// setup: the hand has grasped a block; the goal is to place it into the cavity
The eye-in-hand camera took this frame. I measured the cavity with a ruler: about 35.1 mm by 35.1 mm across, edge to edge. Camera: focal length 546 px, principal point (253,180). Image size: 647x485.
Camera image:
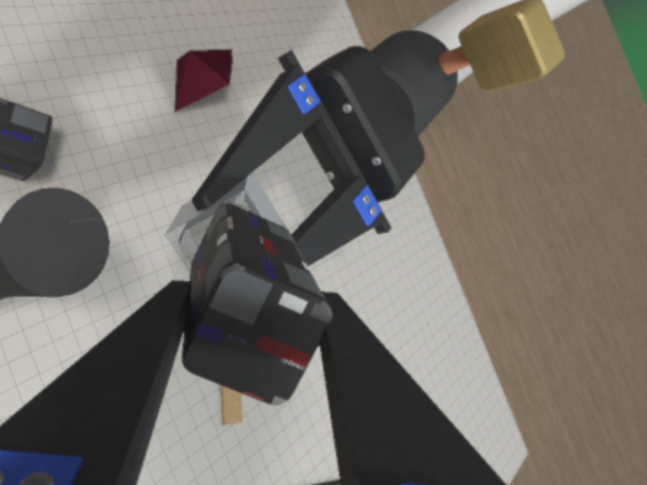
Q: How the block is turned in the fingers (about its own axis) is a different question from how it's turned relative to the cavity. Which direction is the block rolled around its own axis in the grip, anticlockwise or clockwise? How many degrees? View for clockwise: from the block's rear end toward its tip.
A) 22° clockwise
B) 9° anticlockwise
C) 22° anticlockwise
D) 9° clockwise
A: A
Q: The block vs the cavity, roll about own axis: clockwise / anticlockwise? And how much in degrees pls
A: Anticlockwise, 34°
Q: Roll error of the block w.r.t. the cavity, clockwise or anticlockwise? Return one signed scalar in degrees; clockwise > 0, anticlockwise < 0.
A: -34
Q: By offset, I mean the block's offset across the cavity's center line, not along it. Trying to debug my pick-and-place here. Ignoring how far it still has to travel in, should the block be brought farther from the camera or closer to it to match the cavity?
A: Farther
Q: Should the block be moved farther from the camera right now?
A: Yes
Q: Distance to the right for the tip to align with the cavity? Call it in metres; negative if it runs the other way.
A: -0.0052
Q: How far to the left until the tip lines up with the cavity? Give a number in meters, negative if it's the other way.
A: 0.0052
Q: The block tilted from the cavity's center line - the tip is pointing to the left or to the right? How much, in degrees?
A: Left, 6°
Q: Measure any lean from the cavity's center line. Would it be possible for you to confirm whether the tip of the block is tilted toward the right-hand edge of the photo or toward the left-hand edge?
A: It is tilted toward the left-hand edge.
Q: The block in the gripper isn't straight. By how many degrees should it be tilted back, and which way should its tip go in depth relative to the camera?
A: 4°, tip toward the camera
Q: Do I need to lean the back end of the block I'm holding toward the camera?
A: No.
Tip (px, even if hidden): (241,251)
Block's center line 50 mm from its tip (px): (249,297)
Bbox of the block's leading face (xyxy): [190, 201, 292, 299]
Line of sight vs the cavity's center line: 21°
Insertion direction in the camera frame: [0.03, -0.23, 0.97]
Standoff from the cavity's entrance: 0.0111 m
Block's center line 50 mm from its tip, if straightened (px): (232,305)
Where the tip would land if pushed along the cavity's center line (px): (242,242)
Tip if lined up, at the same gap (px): (226,260)
